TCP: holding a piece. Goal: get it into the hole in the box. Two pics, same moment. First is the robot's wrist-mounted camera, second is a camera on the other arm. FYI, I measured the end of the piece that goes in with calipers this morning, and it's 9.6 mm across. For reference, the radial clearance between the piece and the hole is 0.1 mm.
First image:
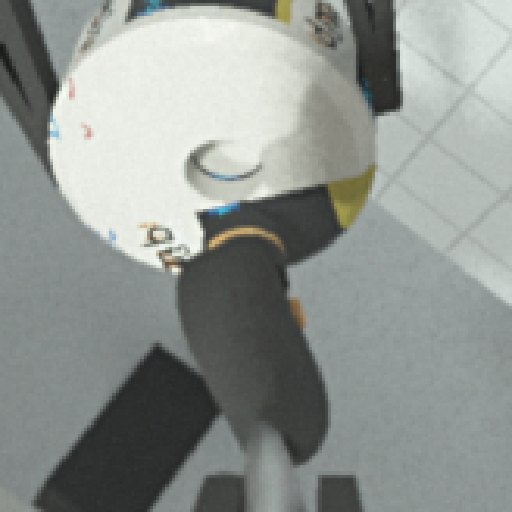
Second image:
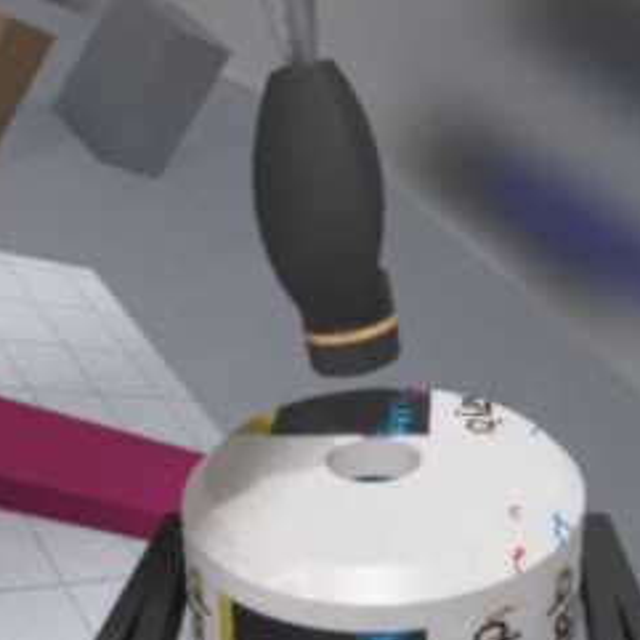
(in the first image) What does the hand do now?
Swing the piece's rear end 9.1° left and 2.1° away from the camera, pivoting on its leading end. Move the piece 3.2 mm left and 2.3 mm toward the camera. Then push it straight in.
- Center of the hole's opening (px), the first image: [224, 173]
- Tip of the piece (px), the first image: [241, 239]
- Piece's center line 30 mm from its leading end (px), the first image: [266, 434]
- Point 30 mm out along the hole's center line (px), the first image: [197, 350]
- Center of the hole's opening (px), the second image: [373, 457]
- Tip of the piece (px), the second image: [356, 360]
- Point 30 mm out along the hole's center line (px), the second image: [369, 174]
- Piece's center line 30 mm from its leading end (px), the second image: [303, 74]
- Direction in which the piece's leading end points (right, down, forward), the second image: [0.16, 0.96, 0.22]
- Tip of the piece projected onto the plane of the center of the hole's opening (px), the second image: [358, 441]
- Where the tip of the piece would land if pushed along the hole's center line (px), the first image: [247, 190]
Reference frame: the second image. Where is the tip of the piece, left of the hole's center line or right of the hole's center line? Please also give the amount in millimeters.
Left, 1.6 mm
